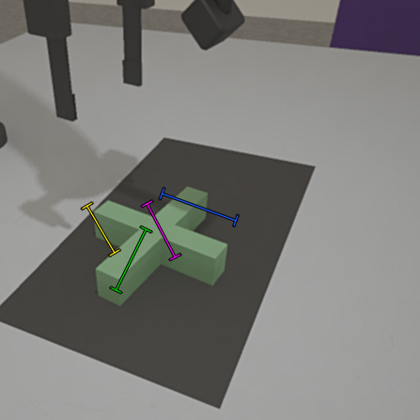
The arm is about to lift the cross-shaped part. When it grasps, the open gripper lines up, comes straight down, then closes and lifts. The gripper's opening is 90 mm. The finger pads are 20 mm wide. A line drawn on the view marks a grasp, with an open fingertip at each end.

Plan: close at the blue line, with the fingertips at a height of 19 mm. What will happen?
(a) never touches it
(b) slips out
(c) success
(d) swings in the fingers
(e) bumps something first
c
